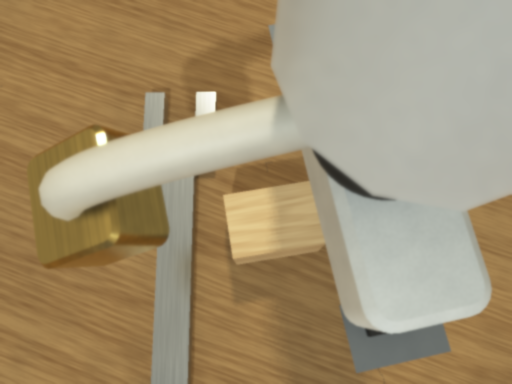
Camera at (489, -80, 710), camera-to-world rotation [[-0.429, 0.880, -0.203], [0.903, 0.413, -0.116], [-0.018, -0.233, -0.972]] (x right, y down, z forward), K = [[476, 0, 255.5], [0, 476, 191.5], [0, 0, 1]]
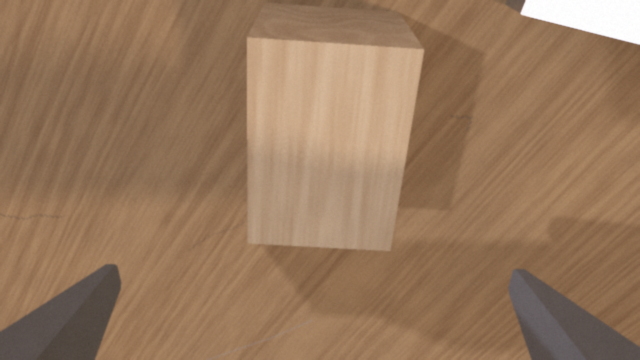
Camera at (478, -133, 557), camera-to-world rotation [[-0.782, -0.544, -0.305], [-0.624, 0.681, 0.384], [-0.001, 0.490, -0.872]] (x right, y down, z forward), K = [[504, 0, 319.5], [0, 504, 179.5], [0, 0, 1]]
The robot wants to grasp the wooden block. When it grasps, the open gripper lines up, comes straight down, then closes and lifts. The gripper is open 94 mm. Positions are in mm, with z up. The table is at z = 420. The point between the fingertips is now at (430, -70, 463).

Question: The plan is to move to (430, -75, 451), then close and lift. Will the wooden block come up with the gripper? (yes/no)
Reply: yes

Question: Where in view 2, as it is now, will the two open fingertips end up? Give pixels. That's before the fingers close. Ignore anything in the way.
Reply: (141, 231) and (509, 236)

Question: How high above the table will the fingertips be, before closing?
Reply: 31 mm
